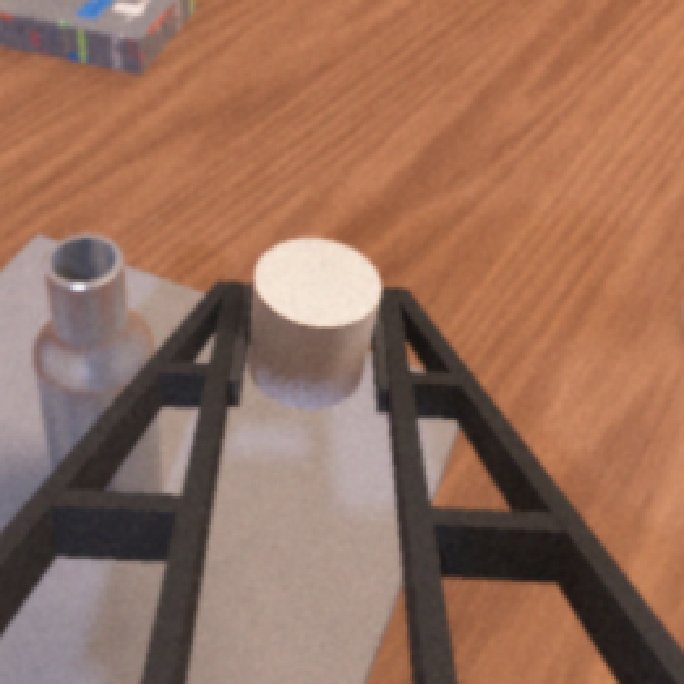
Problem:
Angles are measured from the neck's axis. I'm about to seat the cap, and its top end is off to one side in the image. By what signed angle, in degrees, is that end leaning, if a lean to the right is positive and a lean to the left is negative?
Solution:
3°

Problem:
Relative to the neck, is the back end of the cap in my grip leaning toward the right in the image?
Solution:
Yes

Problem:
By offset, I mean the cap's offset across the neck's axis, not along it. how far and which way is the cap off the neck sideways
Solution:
35.1 mm right

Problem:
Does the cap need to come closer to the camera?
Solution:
No.

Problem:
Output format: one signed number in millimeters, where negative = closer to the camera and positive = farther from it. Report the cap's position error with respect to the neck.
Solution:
-27.7

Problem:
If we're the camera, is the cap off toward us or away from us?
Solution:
toward us
